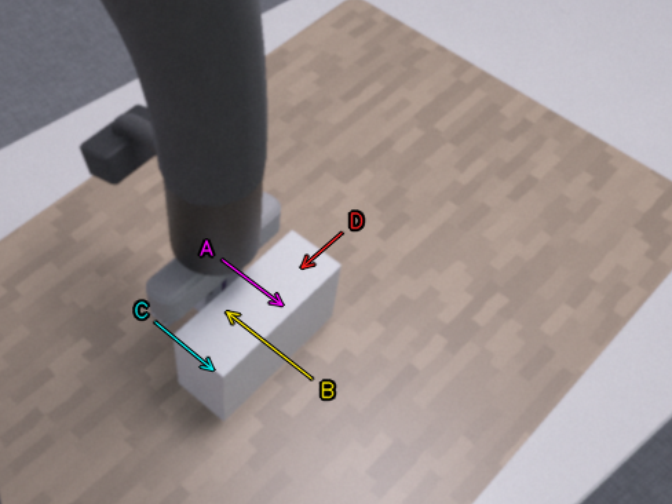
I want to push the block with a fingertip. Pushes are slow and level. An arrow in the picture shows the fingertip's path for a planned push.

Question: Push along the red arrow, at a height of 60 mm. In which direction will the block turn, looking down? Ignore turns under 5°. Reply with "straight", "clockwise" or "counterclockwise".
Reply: straight
